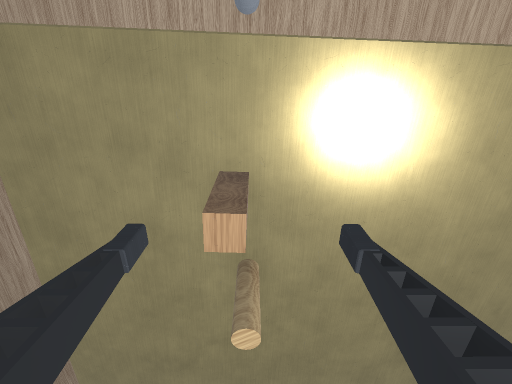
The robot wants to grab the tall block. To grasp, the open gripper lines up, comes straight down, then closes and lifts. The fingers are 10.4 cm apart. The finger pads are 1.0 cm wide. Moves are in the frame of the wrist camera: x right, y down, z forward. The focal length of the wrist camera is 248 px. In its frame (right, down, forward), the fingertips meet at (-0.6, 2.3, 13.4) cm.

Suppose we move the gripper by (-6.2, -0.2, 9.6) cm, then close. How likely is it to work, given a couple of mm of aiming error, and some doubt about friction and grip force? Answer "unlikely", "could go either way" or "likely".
unlikely
